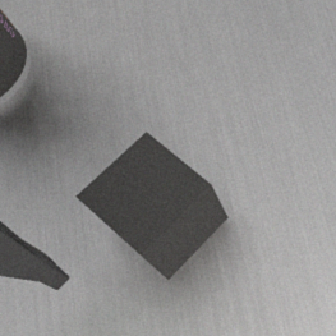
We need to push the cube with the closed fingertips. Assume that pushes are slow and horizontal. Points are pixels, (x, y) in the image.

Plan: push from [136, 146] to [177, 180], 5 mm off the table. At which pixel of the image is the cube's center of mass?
[157, 207]

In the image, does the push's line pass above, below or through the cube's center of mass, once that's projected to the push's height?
Above it

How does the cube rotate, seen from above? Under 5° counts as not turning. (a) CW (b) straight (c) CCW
a
